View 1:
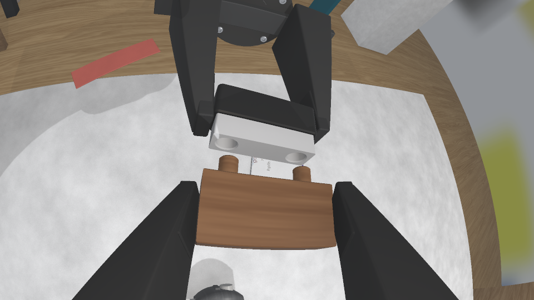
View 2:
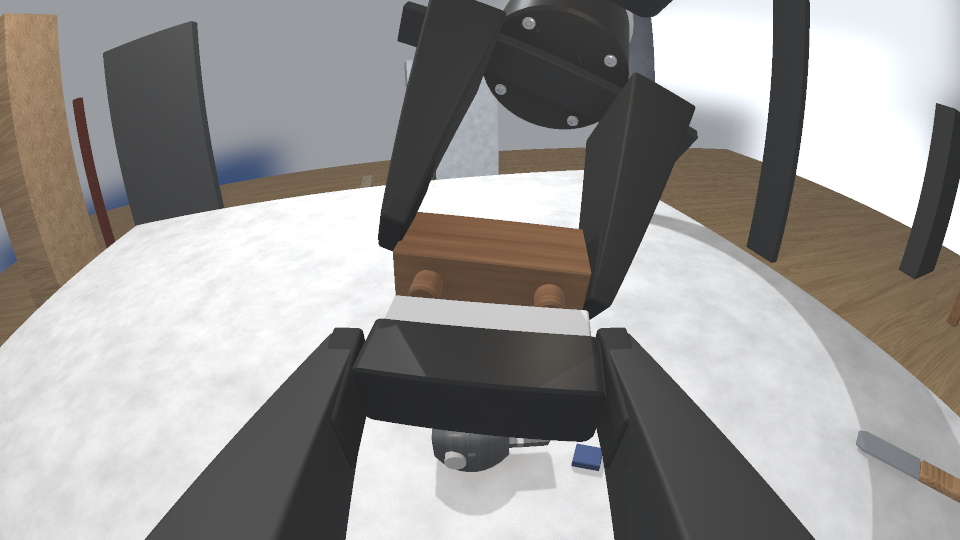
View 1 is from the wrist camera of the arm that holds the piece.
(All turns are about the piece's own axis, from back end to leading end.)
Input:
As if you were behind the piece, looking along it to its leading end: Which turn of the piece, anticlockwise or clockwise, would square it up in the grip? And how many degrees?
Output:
anticlockwise, 18°

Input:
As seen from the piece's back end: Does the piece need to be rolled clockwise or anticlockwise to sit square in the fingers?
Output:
anticlockwise

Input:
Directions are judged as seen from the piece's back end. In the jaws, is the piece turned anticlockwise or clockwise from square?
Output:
clockwise

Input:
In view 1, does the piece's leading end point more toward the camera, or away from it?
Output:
away

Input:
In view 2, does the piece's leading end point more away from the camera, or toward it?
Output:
toward
